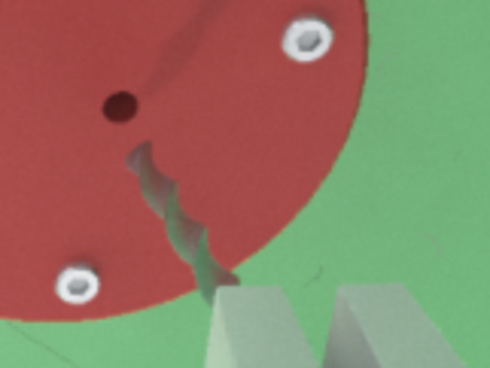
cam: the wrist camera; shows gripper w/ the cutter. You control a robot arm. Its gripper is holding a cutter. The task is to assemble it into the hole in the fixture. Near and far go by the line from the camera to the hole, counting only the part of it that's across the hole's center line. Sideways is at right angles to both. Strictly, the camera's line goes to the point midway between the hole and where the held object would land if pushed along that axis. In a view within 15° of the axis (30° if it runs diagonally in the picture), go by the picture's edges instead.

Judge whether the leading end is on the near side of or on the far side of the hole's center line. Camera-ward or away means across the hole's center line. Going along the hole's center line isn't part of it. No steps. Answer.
Far side
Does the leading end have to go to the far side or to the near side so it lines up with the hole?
Near side
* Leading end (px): x=138, y=153
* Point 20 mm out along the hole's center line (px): x=151, y=189
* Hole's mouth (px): x=120, y=107
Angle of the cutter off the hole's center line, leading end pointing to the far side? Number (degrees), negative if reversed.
0
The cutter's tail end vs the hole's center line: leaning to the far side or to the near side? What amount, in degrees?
0 degrees
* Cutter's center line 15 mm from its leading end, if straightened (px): x=163, y=217
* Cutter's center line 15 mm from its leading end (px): x=174, y=212
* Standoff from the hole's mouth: 6.8 mm
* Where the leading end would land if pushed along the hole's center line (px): x=128, y=126
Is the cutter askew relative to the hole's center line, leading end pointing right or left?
Left
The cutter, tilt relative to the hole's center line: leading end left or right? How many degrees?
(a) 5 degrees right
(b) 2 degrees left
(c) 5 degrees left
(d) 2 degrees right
c
